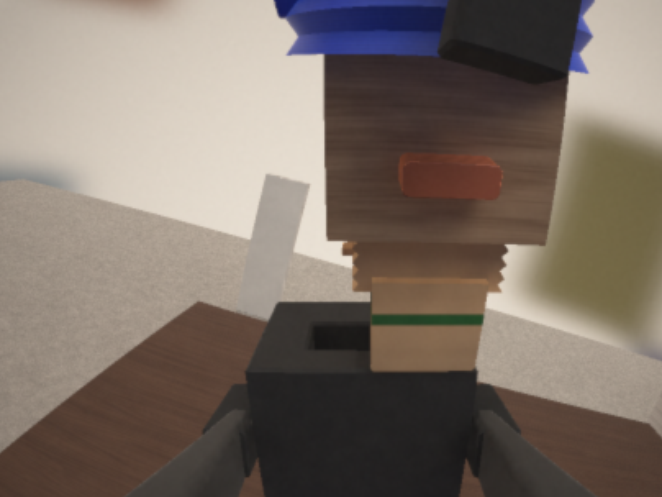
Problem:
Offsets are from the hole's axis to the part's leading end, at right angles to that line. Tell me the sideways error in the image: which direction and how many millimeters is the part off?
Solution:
Right, 14.8 mm
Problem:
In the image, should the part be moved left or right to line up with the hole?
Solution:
Left
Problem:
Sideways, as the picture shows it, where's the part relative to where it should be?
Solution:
Too far right
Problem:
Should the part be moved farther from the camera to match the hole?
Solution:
Yes
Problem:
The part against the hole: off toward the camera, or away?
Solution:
toward the camera
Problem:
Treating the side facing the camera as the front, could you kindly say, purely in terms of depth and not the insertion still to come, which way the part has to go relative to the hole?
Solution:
Toward the back
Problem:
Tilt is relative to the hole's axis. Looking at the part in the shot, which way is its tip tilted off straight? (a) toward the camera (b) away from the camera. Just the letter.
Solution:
b
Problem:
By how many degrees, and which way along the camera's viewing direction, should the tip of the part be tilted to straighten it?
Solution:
9° toward the camera
